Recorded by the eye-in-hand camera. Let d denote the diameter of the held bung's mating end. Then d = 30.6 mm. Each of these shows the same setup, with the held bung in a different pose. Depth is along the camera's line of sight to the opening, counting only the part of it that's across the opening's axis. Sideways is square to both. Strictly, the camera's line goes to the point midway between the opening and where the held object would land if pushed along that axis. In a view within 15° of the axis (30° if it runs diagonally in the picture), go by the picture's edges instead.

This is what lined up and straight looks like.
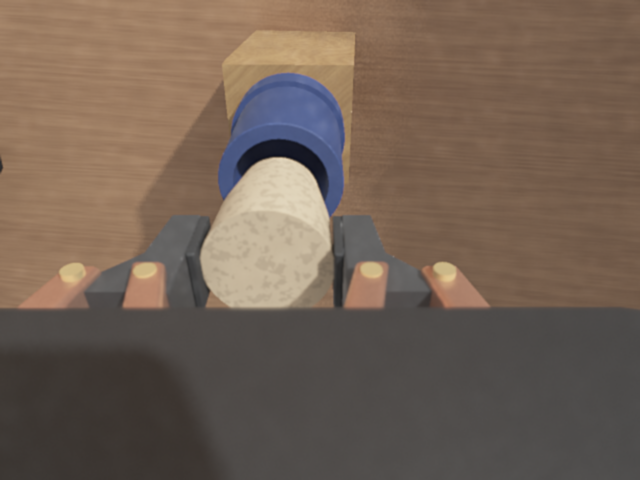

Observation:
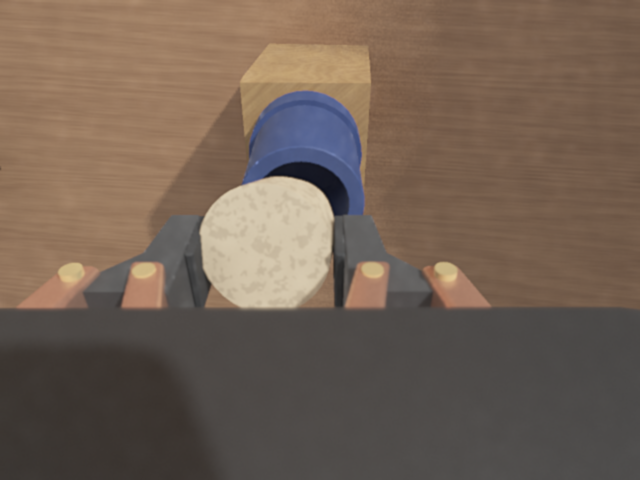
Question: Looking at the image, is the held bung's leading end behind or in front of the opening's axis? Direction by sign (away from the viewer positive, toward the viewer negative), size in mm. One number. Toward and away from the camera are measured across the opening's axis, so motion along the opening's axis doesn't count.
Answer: 2.0
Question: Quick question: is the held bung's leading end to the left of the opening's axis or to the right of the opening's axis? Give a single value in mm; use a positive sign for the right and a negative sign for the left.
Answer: -2.1
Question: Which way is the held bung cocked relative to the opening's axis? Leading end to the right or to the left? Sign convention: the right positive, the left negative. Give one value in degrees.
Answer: 10
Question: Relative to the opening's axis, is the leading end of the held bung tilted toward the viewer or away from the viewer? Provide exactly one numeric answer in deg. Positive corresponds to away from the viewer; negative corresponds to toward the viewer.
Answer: 18
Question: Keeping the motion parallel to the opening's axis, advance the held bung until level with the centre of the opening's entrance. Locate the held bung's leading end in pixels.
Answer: (295, 209)
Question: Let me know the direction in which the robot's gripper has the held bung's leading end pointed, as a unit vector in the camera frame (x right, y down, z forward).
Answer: [0.14, -0.26, 0.96]

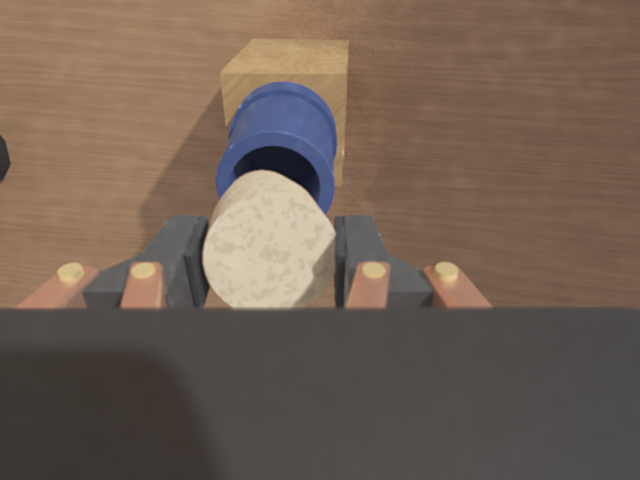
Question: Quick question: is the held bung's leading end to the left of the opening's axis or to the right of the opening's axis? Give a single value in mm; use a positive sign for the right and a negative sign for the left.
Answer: -2.9
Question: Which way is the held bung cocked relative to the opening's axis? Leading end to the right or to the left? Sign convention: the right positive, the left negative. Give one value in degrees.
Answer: -8
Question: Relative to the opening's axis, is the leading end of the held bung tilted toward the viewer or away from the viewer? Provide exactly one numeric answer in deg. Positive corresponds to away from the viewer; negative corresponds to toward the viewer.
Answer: 13
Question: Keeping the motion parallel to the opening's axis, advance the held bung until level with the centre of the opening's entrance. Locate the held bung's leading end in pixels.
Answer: (266, 187)
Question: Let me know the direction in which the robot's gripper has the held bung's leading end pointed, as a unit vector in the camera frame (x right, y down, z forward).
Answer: [-0.18, -0.38, 0.91]

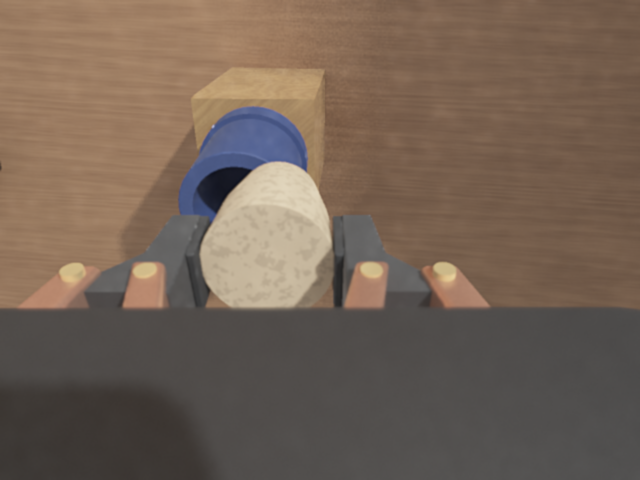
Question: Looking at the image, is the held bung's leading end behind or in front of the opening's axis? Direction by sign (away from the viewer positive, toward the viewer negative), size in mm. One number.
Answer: -12.6
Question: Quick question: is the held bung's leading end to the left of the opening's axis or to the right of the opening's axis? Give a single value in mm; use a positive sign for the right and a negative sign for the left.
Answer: 12.0
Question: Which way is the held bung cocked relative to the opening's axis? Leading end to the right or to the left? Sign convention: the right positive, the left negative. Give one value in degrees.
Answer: 0
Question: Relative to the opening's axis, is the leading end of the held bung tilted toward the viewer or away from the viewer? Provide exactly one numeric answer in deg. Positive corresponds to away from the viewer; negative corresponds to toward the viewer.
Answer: 0
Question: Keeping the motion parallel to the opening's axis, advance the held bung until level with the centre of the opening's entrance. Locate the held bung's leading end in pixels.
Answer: (282, 186)
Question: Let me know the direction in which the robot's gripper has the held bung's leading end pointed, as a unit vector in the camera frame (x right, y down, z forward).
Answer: [0.00, -0.50, 0.87]

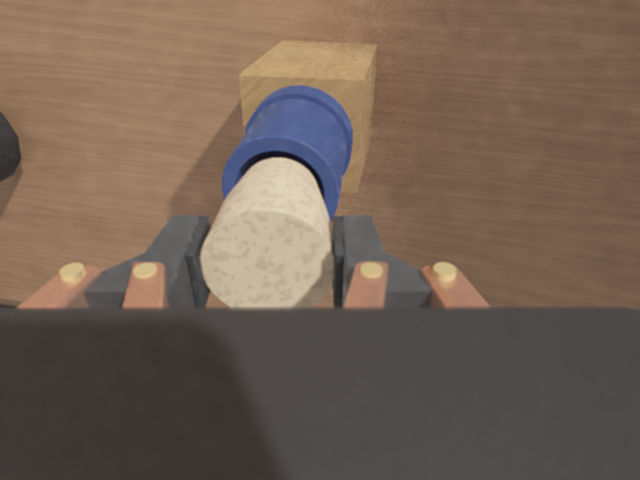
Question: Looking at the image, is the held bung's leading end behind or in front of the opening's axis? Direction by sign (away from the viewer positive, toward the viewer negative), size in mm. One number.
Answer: -7.0
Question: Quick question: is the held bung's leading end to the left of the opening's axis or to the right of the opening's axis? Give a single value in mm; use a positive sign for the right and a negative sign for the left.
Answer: 0.1
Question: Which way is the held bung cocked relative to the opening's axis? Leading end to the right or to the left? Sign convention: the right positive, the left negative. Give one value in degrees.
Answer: -6
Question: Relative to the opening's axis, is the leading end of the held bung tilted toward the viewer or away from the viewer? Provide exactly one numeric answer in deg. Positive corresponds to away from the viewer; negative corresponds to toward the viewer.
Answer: 2
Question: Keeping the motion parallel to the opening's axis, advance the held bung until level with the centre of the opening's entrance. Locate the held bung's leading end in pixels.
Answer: (286, 176)
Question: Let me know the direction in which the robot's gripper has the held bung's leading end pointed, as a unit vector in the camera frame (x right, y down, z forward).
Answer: [0.00, -0.56, 0.83]

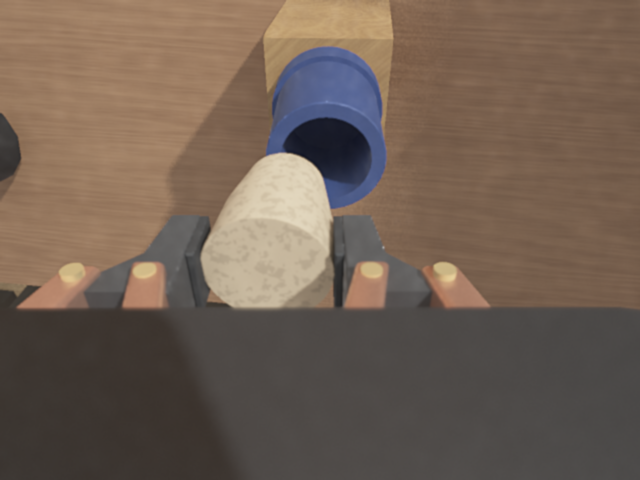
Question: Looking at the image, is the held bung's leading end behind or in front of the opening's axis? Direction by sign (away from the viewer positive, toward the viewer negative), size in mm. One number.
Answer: 1.2
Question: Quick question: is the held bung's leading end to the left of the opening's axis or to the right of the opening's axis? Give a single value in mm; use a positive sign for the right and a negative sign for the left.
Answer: -12.2
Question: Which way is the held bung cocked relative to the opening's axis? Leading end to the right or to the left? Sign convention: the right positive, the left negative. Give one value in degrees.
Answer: 2
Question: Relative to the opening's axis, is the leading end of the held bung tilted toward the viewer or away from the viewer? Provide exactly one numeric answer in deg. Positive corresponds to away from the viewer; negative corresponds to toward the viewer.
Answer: 0
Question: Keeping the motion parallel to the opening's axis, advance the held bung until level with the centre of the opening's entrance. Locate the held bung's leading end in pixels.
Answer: (289, 160)
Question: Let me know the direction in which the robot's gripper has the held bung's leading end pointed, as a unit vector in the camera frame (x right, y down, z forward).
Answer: [0.06, -0.62, 0.78]

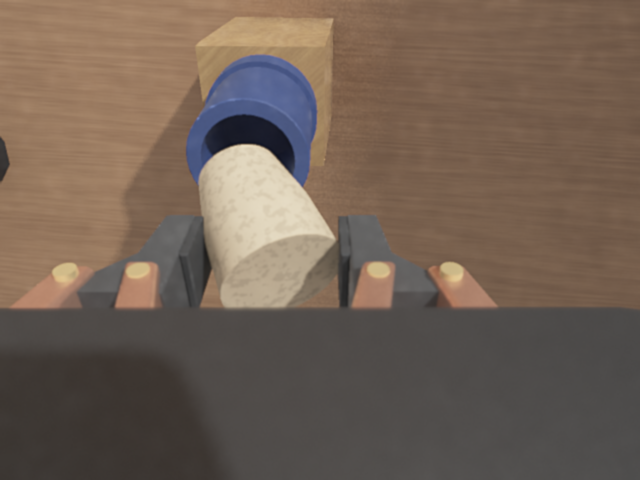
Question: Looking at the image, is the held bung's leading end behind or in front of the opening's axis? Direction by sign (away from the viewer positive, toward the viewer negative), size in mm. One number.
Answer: -1.8
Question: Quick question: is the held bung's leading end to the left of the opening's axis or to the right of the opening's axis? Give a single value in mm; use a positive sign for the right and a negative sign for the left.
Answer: -0.9
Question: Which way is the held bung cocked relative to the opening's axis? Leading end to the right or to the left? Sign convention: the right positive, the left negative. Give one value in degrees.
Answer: -28
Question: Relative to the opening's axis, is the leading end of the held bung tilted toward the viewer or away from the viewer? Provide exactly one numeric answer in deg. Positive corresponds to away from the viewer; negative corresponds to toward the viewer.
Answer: -9
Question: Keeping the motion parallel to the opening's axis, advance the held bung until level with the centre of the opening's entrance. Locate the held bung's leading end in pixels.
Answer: (247, 154)
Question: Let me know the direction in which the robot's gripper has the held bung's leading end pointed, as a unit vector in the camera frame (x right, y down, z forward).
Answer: [-0.39, -0.73, 0.56]

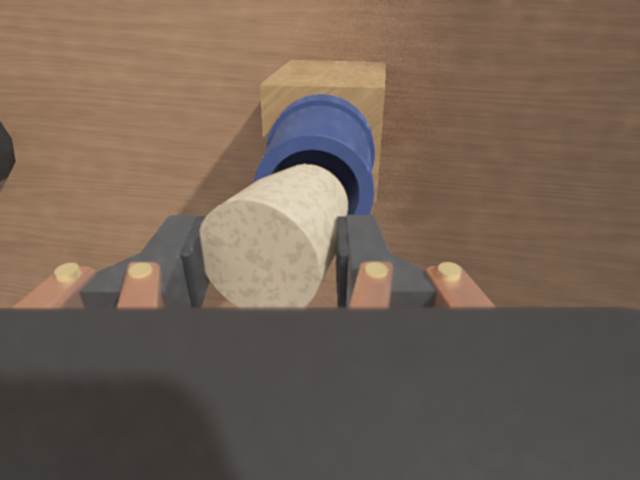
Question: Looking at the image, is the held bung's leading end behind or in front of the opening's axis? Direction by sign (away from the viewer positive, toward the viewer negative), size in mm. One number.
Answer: -2.2
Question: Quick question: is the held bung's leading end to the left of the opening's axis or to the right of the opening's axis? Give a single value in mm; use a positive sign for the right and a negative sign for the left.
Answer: -0.5
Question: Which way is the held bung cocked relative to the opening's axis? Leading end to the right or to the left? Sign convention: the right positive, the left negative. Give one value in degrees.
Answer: 16
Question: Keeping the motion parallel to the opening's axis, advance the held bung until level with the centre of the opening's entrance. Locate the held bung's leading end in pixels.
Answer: (313, 188)
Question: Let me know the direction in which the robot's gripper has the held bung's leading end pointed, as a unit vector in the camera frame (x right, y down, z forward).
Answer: [0.33, -0.45, 0.83]
